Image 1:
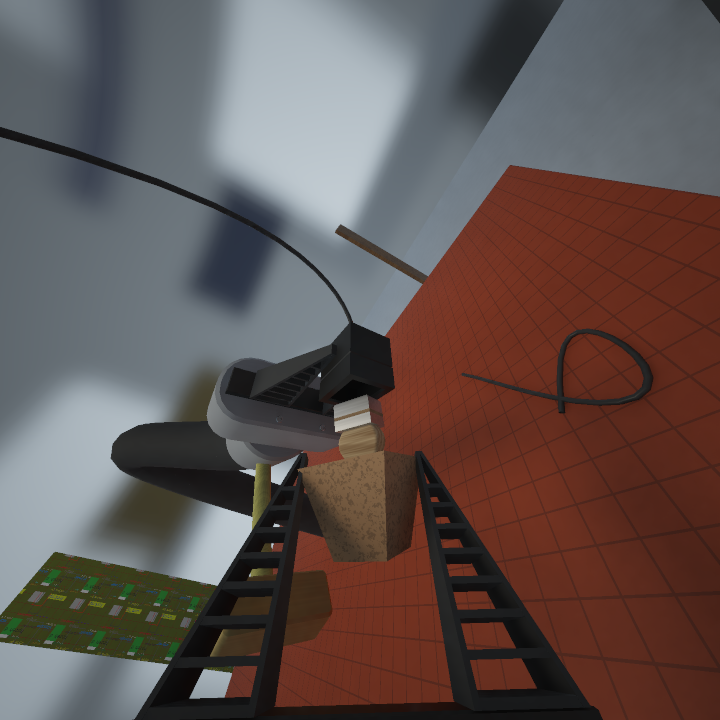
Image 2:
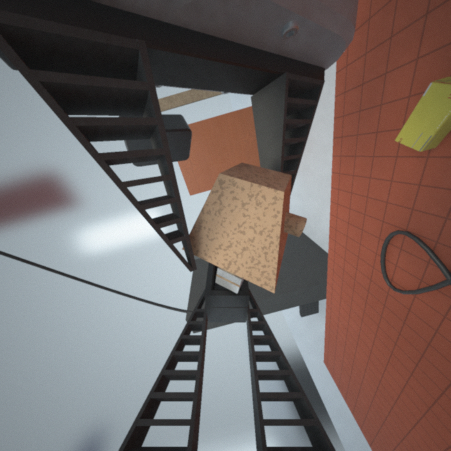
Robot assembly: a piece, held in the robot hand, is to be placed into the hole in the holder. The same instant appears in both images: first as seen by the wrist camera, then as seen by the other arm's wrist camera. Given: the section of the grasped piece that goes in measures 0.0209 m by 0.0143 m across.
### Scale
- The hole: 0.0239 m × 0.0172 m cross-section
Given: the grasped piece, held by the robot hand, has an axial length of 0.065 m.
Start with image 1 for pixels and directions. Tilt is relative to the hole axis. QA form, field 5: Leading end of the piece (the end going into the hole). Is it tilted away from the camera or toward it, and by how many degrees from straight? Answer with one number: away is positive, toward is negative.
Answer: -6°
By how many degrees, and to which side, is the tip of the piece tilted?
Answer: 6° to the left
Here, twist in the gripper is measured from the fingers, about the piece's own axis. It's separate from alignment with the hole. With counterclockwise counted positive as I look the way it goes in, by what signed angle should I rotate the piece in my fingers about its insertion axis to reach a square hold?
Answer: -31°
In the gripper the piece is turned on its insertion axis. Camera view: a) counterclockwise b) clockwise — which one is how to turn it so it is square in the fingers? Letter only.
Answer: b
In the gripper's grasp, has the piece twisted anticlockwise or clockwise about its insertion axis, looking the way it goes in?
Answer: Anticlockwise
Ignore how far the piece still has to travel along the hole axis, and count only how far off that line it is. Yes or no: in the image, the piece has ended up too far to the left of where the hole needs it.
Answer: No
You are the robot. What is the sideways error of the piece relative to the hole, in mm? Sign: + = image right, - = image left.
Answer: +1.0 mm
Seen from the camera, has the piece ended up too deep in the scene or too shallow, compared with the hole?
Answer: Too deep
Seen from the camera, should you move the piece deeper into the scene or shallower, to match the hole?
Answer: Shallower
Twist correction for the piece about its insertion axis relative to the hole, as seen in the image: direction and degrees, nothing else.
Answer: counterclockwise 25°
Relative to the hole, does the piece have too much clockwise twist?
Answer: Yes.
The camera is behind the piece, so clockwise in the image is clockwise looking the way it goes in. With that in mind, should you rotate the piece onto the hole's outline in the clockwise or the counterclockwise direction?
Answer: Rotate it in the counterclockwise direction.
